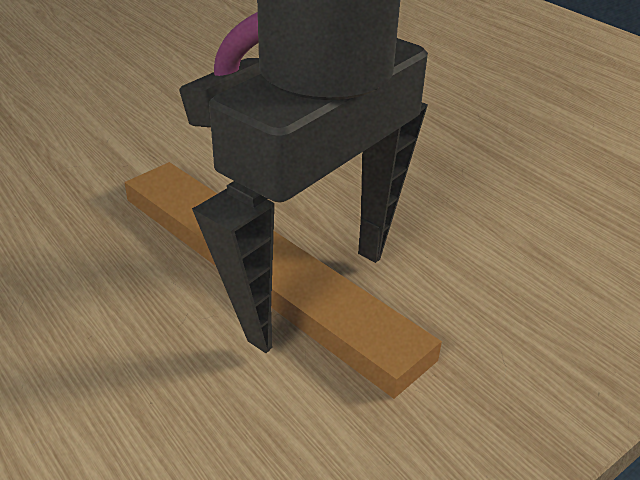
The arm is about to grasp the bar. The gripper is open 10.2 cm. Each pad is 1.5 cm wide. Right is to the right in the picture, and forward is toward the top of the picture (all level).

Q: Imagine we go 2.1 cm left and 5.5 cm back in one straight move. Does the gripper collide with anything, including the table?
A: Yes.
